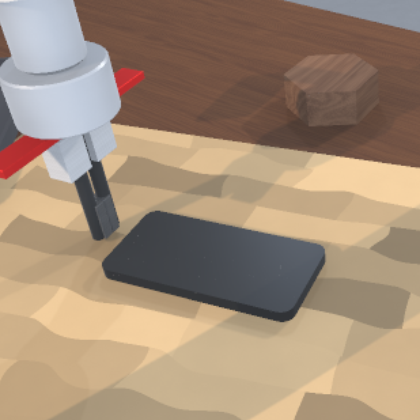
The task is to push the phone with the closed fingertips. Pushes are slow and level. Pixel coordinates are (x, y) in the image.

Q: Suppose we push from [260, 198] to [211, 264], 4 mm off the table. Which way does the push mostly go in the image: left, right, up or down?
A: down

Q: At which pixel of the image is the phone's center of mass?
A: [214, 261]

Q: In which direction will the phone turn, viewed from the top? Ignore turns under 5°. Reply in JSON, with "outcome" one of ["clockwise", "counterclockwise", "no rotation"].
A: {"outcome": "no rotation"}
